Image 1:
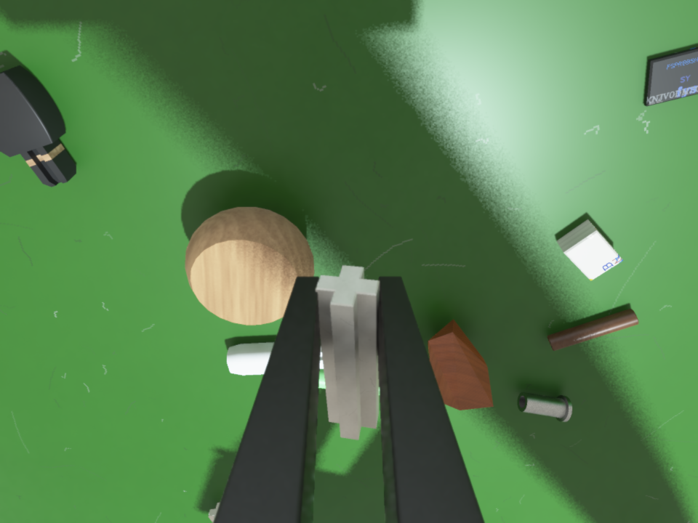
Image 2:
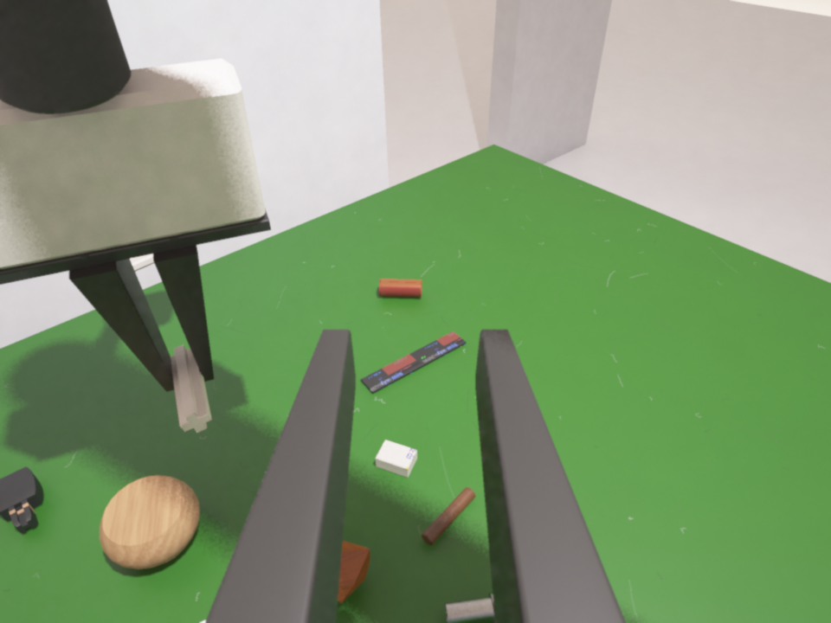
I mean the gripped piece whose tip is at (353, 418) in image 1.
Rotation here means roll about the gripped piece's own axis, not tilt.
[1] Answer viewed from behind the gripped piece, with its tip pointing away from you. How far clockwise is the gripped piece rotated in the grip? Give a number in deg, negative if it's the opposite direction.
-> +11
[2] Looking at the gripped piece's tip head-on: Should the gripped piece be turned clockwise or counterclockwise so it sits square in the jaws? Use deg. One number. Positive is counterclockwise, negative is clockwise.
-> -11
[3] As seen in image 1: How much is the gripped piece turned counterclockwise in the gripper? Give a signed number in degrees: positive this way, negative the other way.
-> -11
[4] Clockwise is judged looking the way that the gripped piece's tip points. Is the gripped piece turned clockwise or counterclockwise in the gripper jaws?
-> clockwise
